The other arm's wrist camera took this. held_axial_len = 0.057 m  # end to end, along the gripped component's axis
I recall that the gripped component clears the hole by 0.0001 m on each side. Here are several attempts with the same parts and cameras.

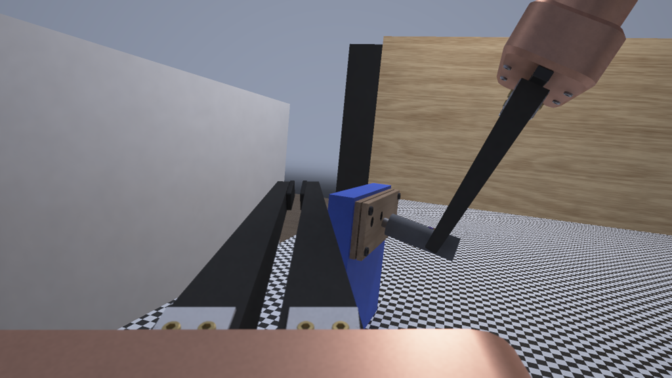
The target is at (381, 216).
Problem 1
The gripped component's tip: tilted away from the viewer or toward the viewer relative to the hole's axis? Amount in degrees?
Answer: Away, 1 deg
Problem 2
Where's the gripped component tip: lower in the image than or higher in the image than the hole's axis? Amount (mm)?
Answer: Lower, 4.4 mm

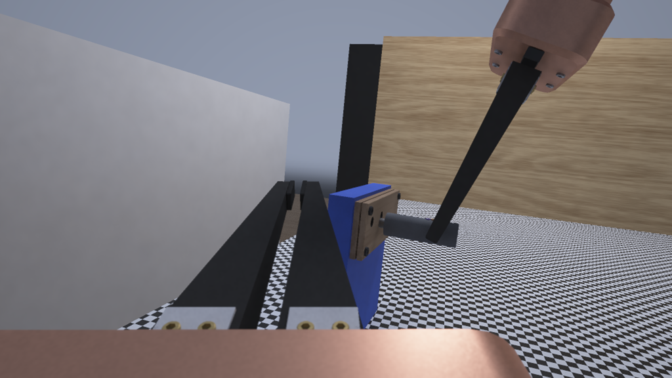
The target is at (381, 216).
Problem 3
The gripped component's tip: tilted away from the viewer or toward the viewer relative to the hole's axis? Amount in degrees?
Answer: 0 deg
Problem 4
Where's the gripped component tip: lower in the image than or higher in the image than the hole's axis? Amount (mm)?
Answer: Lower, 5.3 mm

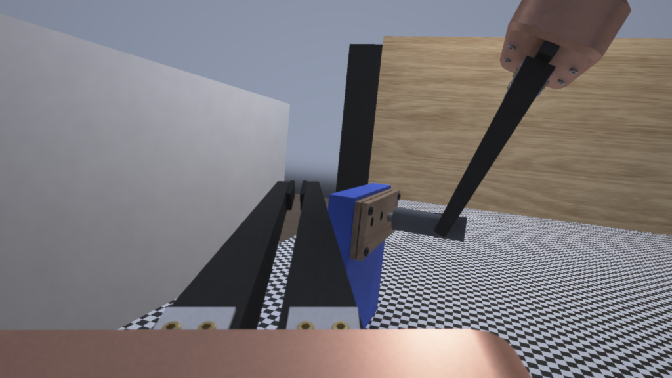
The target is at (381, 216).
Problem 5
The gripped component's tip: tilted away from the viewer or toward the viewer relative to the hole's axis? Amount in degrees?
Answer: 0 deg
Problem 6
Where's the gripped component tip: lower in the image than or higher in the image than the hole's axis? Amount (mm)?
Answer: 0.0 mm

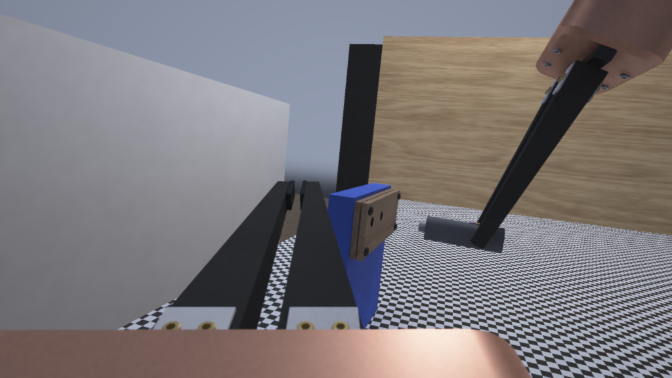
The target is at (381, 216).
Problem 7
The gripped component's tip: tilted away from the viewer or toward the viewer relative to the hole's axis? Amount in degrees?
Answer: Toward, 1 deg
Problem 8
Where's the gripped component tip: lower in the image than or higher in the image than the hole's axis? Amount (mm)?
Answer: Lower, 3.1 mm

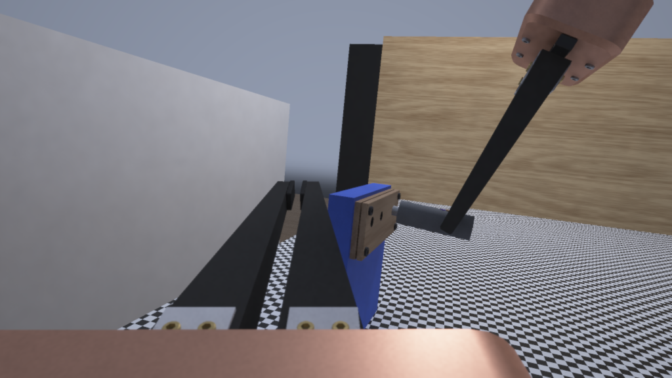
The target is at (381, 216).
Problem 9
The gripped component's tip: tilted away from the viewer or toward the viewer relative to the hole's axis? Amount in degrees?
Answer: Toward, 2 deg
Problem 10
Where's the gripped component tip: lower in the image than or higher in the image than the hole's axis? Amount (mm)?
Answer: Higher, 5.7 mm

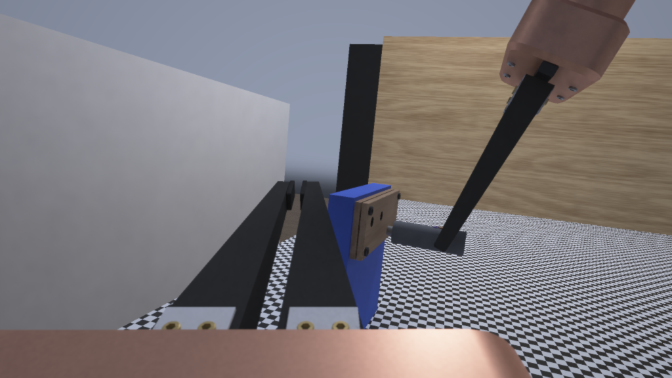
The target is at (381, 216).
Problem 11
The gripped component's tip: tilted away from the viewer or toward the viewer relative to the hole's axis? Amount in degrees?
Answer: 0 deg
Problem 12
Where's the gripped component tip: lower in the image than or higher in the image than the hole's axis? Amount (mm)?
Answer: Lower, 10.2 mm
